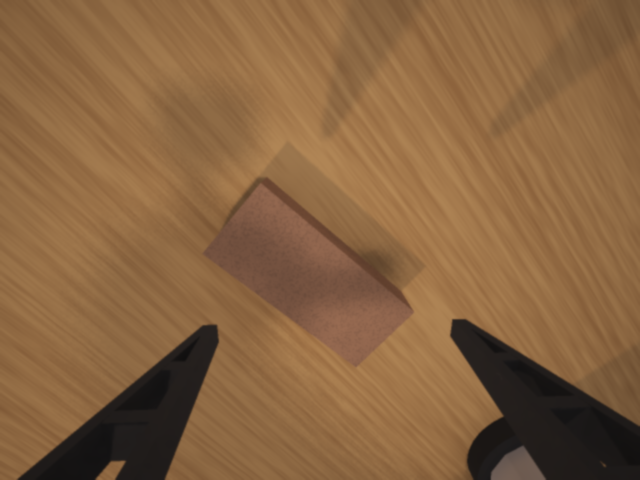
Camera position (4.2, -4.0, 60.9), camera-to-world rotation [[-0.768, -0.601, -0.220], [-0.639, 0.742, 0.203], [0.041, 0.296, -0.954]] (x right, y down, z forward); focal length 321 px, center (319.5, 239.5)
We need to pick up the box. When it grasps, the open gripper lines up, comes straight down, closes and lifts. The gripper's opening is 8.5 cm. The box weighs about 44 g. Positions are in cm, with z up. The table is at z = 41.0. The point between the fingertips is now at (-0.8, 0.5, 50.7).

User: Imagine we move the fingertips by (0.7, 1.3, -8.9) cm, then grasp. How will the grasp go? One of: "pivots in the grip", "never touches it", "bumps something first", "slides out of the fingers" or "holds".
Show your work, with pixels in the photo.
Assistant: Open fingertips: (234, 260) and (369, 258)
Their height above the table: 0.8 cm
Way in: a finger hits the box at (220, 266).
Answer: bumps something first
